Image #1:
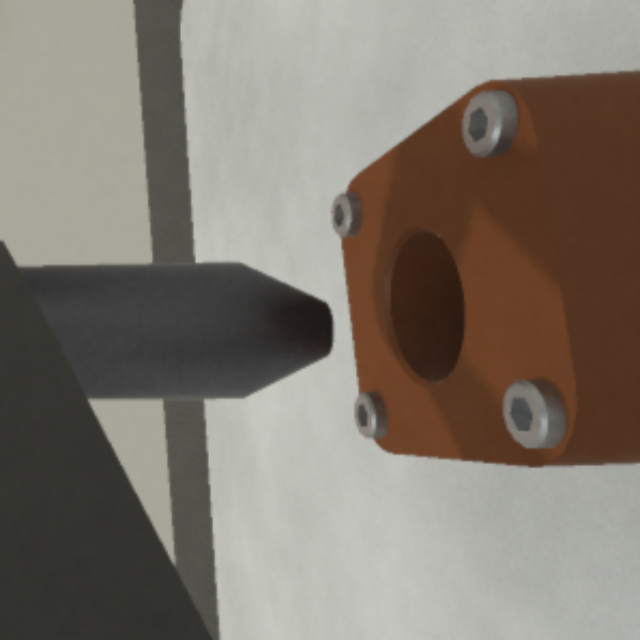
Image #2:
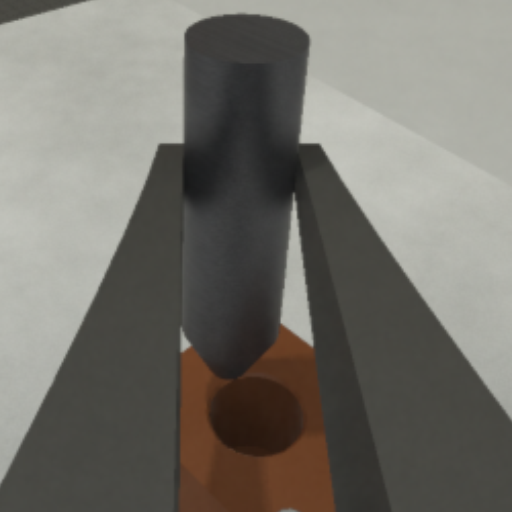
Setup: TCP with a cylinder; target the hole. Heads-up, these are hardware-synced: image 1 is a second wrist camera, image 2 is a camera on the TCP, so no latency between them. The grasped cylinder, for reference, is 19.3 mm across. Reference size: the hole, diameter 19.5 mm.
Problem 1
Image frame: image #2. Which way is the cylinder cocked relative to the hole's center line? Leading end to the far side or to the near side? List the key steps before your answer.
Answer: If it were straight, the cylinder would be seen about 40° from end-on
It's seen about 43° from end-on
Its tail end leans 43 - 40 = 3° to the far side, so its leading end points to the near side
Final answer: Near side
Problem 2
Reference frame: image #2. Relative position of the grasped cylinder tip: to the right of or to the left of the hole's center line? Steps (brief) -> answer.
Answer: Leading end at (228, 364), hole at (256, 412)
Gap along the axis ≈ 9.8 mm
Pushed straight in, it lands at (226, 395)
Its miss has a component of 30.9 px left
Scale that way ≈ 4.8 px/mm
Offset = 30.9 / 4.8 = 6.4 mm
Final answer: Left
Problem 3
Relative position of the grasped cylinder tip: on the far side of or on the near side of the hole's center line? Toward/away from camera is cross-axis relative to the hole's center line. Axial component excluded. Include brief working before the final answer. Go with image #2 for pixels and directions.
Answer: Image #2: leading end at (228, 364), hole at (256, 412)
Image #1: leading end at (324, 329), hole at (420, 306)
Let g be the gap along the axis, d the offset away from image #2's camera, and s the offset to the right in image #2
s ≈ -6.4 mm
In image #2 it looks 8.5 mm out along the axis: 0.6 g + 0.8 d + 0.03 s = 8.5
In image #1 it looks 11.8 mm out along the axis: 0.9 g + 0.33 d - 0.29 s = 11.8
Solving: g = 9.7 mm, d = 3.6 mm
Final answer: Far side
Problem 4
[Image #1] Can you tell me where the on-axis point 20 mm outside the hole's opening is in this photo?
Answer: (263, 314)
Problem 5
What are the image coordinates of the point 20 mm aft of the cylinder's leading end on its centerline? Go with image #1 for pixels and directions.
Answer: (177, 330)
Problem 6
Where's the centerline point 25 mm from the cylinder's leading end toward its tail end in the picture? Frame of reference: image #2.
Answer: (233, 270)
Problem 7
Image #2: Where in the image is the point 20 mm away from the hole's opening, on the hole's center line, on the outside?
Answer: (262, 347)
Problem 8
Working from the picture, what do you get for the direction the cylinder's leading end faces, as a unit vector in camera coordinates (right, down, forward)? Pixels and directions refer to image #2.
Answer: [-0.01, 0.84, 0.54]
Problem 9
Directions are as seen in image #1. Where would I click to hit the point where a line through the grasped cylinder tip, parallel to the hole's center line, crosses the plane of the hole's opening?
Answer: (396, 325)
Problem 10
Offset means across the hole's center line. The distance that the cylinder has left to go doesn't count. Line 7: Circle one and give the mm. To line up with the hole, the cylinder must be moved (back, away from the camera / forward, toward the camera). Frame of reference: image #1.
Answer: Forward, toward the camera, 6.9 mm
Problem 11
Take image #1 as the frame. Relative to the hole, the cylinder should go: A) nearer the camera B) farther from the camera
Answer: A
